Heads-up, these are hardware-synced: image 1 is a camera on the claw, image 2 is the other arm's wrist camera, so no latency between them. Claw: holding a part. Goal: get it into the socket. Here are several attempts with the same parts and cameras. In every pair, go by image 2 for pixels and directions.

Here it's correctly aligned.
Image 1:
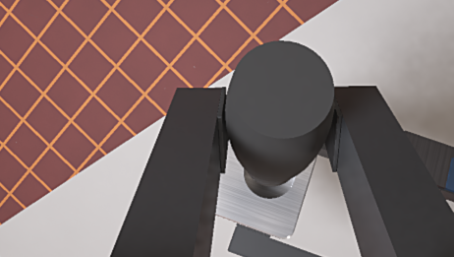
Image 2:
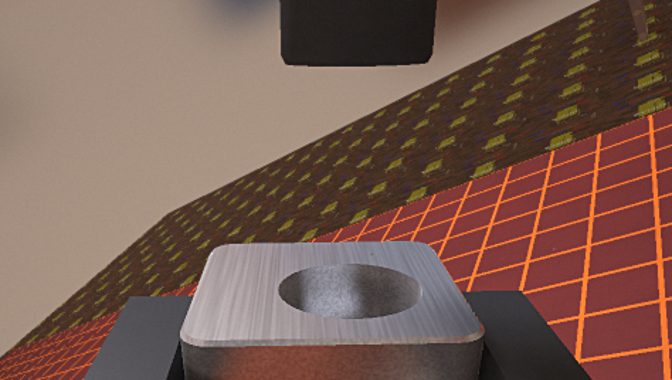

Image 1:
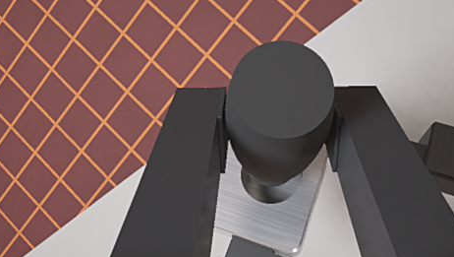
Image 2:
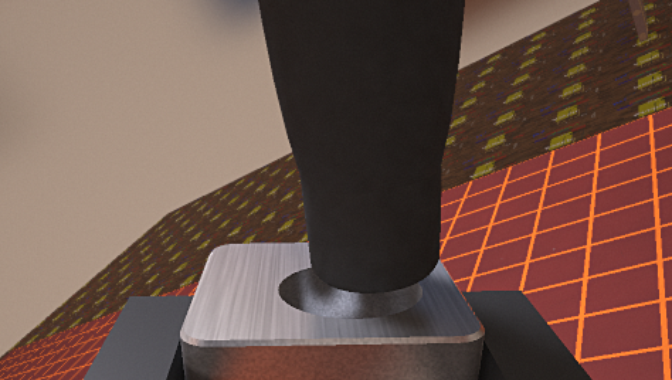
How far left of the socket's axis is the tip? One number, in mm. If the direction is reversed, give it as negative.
-4.4

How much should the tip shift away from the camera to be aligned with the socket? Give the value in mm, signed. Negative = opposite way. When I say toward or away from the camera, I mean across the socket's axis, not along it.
-1.5

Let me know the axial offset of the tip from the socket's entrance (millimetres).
4.9 mm

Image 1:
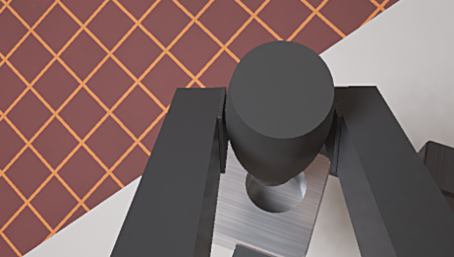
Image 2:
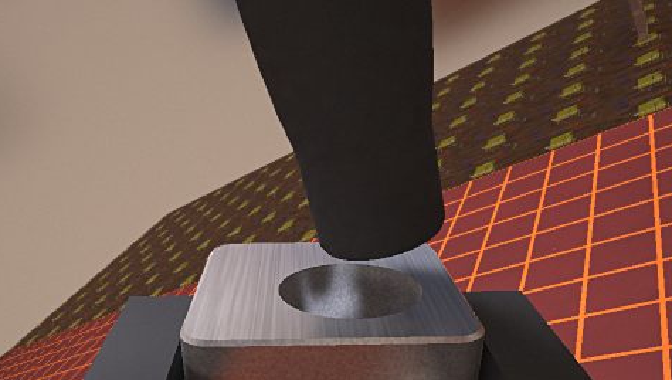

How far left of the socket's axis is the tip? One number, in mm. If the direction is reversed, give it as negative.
-5.5

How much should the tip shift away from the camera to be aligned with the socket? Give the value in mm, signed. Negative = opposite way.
-4.9

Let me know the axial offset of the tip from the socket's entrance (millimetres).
9.3 mm

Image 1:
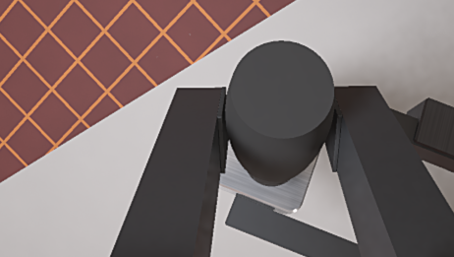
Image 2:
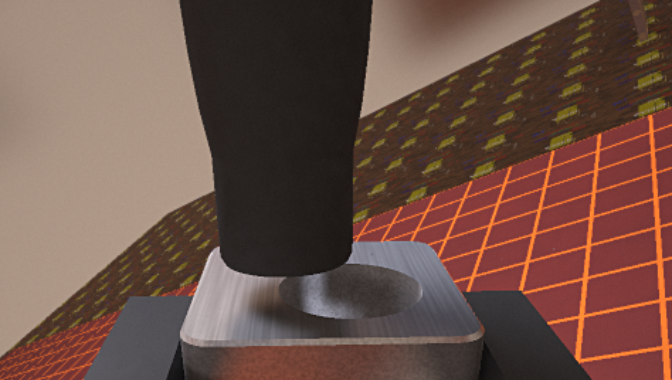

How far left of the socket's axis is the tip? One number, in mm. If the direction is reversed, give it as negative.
+11.5

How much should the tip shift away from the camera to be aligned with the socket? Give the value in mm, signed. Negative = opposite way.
+2.1

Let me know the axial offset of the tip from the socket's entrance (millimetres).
6.9 mm
